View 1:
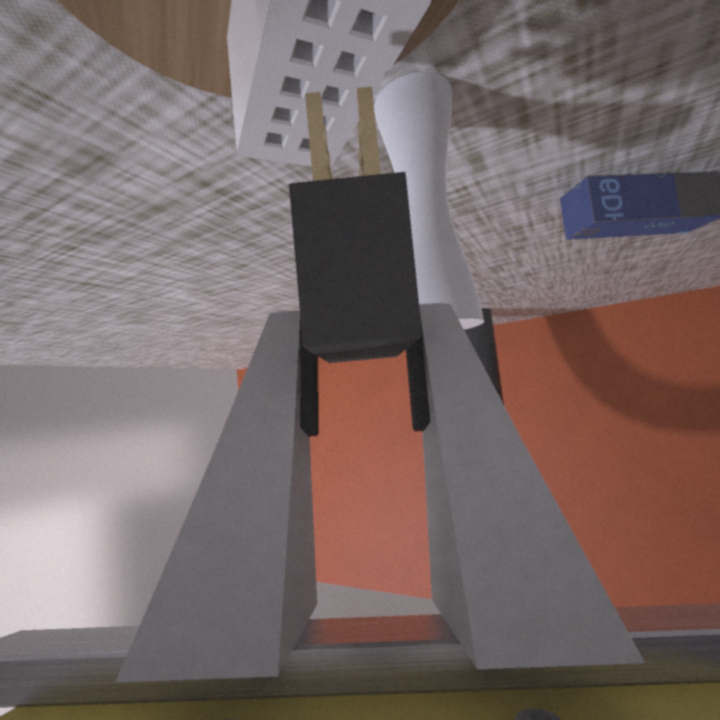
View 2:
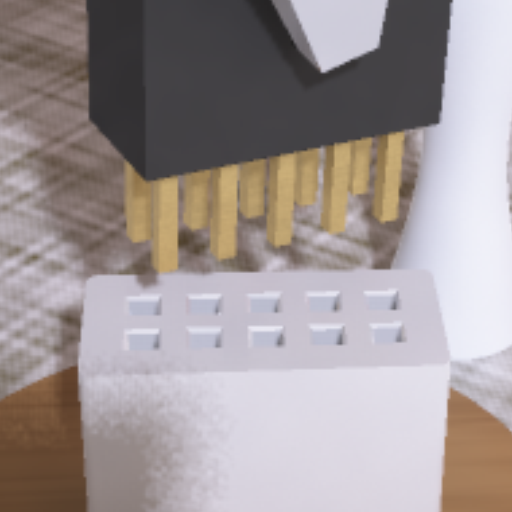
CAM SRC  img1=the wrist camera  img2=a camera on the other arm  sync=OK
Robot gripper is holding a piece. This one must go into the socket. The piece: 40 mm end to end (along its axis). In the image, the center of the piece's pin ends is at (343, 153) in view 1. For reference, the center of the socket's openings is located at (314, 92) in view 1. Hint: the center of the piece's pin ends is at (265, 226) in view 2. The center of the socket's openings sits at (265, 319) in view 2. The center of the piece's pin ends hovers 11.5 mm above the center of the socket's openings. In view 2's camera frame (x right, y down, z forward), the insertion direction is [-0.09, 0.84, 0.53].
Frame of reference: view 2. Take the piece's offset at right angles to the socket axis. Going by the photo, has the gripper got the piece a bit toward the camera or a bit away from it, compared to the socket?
A bit away from the camera, 4.9 mm.
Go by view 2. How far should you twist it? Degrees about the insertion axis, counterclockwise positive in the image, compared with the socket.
-24.7
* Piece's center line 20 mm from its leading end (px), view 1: (353, 253)
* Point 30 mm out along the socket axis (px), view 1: (329, 242)
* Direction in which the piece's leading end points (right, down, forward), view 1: [-0.09, -0.99, 0.05]
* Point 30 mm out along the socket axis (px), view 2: (265, 120)
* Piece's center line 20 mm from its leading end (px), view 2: (270, 91)
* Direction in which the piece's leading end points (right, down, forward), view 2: [-0.13, 0.84, 0.52]
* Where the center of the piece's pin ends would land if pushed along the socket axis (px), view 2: (265, 298)
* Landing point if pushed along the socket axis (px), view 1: (337, 97)
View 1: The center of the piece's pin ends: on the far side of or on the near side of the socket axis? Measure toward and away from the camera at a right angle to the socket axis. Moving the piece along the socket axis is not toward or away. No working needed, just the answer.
Far side
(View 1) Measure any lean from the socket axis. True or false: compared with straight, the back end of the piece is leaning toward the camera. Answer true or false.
false
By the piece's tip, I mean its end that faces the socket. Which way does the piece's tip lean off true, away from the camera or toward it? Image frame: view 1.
Toward
